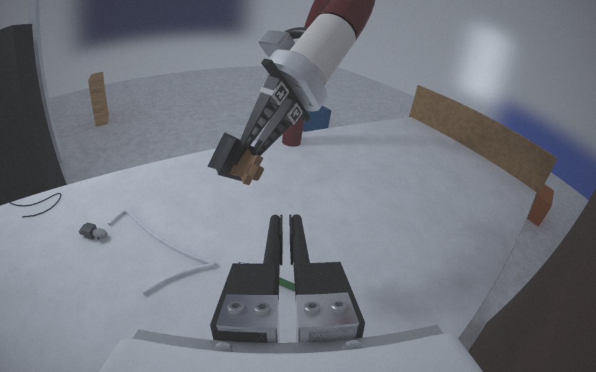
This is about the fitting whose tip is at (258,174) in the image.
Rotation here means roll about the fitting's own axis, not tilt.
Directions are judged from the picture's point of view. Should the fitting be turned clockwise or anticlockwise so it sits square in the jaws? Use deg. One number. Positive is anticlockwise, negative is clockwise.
-10
